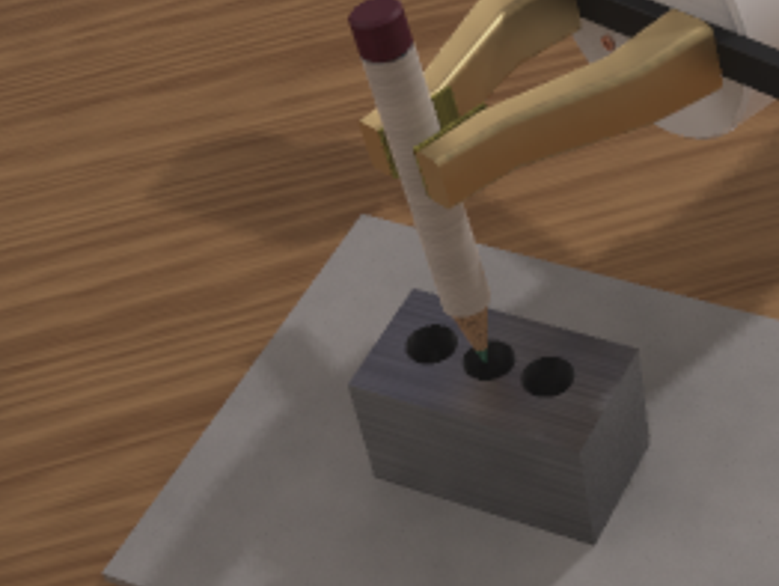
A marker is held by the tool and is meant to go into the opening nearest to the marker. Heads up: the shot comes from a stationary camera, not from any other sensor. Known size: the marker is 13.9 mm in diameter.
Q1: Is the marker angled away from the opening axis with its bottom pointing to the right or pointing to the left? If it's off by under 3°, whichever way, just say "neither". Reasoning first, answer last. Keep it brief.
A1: Bottom at (485, 361)
50 mm back along its center line: (441, 222)
If it were straight, that would be at (459, 235)
The difference has a component of 15.1 px to the left
At about 3.76 px/mm, that's 15.1 / 3.76 = 4.0 mm
Its top leans asin(4.0 / 50) = 5° that way, so its bottom points to the right
Answer: Right

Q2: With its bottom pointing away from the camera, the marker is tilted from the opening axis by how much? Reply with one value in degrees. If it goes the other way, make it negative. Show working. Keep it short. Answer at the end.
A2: If it were straight, the marker would be seen about 43° from end-on
It's seen about 51° from end-on
Its top leans 51 - 43 = 8° further from the camera, so its bottom points nearer to the camera
Answer: -8
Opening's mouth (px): (488, 360)
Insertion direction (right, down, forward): [0.11, 0.66, 0.74]
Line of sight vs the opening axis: 43°
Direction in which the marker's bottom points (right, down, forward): [0.21, 0.74, 0.64]
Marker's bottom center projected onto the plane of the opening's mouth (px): (485, 361)
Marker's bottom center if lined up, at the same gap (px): (488, 359)
